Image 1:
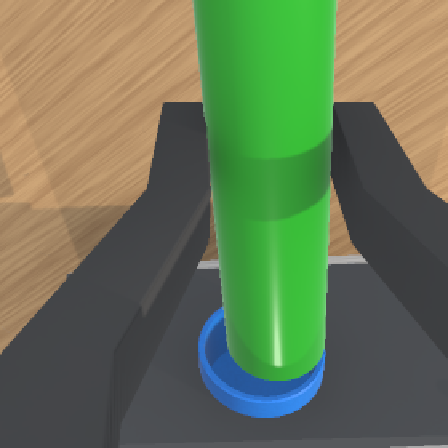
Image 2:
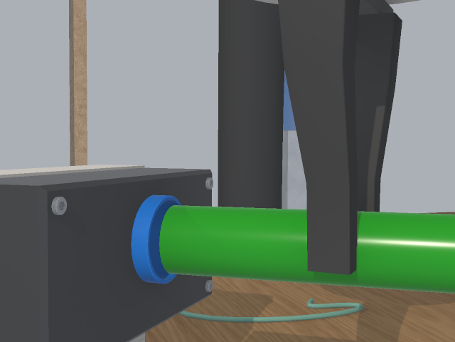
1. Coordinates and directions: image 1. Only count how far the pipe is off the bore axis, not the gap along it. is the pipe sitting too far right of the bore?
yes
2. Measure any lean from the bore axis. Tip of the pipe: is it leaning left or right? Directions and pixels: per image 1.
Right.
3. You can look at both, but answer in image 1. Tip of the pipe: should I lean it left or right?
Left.
